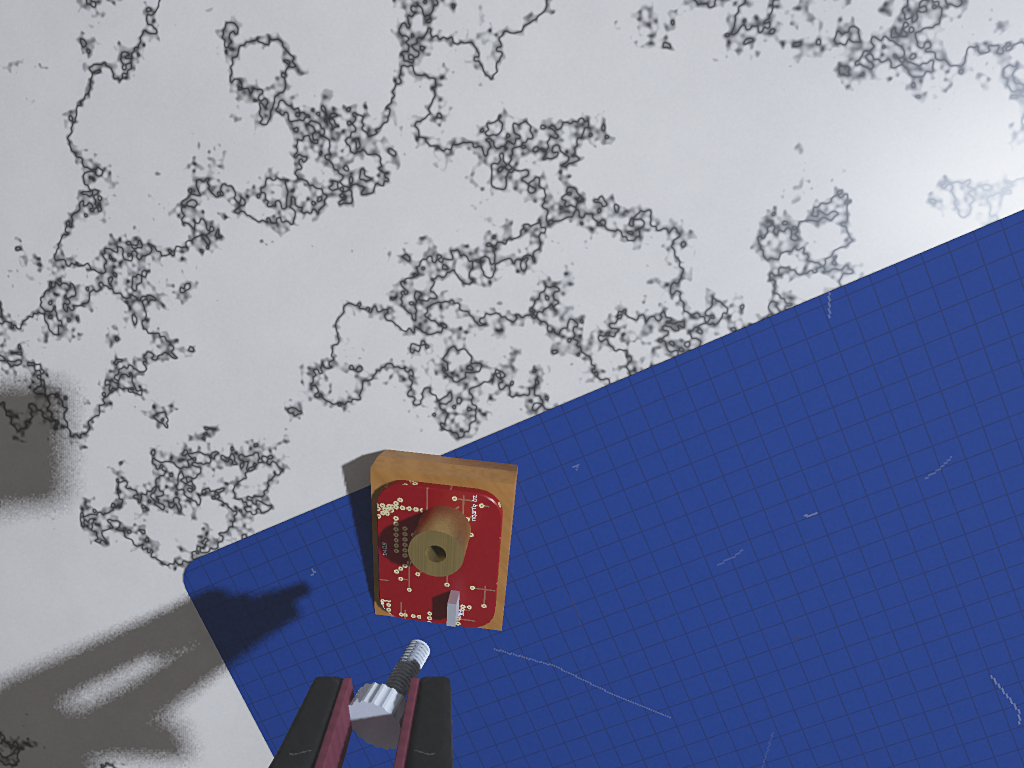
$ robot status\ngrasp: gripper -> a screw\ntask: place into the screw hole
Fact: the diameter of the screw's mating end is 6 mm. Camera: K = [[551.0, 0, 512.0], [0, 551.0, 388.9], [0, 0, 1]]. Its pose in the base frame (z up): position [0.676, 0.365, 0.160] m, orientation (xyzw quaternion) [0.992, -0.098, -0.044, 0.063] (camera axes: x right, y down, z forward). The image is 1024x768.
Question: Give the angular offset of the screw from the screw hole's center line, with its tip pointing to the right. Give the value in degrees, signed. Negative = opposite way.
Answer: 11

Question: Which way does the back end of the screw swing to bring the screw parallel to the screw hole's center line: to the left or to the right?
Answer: Right

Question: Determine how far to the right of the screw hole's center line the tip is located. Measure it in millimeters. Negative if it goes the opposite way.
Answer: 3.9

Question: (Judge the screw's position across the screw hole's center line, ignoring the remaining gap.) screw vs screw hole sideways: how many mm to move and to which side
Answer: 3.9 mm, left
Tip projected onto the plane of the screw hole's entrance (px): (446, 560)

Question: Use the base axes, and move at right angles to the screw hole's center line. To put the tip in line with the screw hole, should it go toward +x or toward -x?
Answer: -x
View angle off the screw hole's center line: 41 degrees
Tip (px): (420, 647)
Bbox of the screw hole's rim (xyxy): [425, 545, 446, 562]

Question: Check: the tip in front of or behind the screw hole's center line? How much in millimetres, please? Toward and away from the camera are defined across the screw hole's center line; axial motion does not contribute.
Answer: Behind, 1.2 mm
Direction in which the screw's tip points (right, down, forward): [0.30, -0.36, 0.88]
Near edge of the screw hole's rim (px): (438, 546)

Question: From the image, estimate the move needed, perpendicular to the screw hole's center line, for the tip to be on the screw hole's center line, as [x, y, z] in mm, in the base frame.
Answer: [-2.8, 2.9, 0.5]
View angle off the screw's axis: 53 degrees
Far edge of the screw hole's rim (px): (433, 561)
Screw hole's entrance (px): (435, 554)
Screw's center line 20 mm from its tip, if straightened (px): (397, 720)

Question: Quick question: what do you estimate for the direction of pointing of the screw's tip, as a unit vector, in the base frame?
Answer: [0.27, 0.18, -0.94]
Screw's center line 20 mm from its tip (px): (379, 716)
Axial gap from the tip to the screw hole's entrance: 33.4 mm
